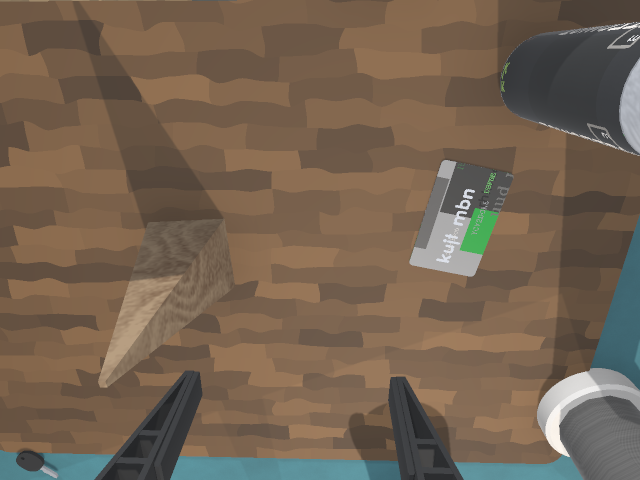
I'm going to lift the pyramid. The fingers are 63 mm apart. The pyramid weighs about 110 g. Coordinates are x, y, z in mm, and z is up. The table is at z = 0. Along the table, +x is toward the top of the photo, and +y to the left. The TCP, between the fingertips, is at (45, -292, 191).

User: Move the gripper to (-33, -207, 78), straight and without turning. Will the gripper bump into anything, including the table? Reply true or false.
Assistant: true

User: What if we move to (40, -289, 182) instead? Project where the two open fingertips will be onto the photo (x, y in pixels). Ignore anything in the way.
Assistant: (203, 375) and (379, 380)

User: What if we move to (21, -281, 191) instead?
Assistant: (179, 432) and (354, 438)

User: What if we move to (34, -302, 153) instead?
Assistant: (253, 340) and (400, 344)

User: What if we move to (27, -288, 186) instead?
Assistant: (200, 410) and (373, 415)

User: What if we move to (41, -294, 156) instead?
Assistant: (232, 329) and (384, 333)

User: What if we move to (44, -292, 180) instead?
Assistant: (210, 362) and (385, 367)

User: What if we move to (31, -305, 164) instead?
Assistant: (255, 362) and (411, 366)
